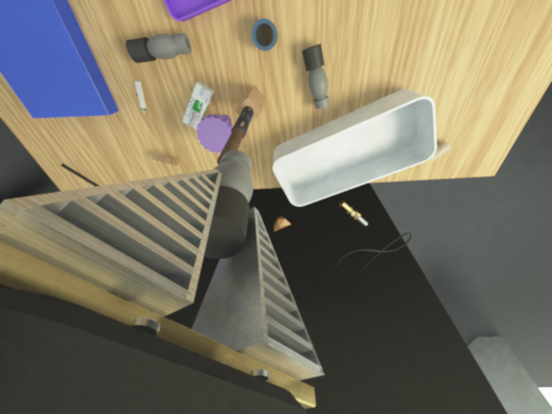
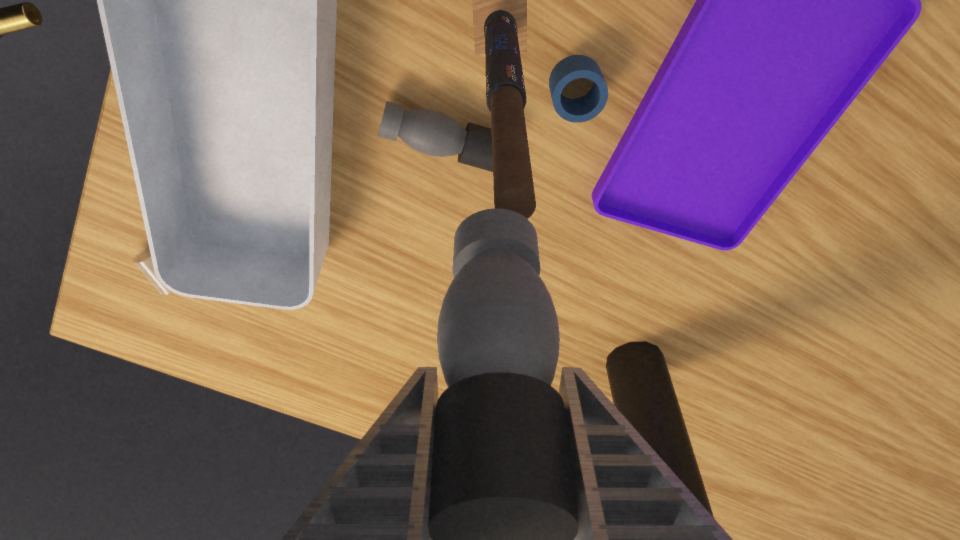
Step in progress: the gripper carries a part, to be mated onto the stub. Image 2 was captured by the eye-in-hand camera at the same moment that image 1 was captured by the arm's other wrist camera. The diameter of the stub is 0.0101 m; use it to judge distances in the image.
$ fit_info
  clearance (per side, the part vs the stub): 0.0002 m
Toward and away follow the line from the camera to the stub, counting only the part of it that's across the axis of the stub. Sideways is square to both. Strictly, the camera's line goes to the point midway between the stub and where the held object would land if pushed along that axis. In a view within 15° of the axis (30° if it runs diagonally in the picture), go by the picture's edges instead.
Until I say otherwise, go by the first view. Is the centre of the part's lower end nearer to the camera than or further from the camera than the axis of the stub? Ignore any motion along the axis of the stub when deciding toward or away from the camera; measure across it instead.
Nearer
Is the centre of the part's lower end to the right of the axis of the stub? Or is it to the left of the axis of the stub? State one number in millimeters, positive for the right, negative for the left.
8
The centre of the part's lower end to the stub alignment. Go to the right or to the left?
Left
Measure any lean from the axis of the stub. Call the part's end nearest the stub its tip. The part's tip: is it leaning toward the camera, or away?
away
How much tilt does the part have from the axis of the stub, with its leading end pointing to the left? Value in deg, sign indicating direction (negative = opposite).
1.8
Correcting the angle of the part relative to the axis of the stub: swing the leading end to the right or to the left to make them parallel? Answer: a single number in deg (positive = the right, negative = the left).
1.8
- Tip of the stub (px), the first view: (224,162)
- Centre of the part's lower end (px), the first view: (236,164)
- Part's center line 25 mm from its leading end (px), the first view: (231,182)
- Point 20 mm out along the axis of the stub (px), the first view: (217,177)
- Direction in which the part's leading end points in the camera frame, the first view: [-0.05, -0.58, 0.81]
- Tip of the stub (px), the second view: (515,205)
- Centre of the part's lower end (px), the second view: (495,240)
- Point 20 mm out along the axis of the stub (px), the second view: (519,257)
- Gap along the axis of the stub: 4 mm
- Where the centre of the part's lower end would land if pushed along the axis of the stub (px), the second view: (495,231)
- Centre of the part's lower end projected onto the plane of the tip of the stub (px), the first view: (237,161)
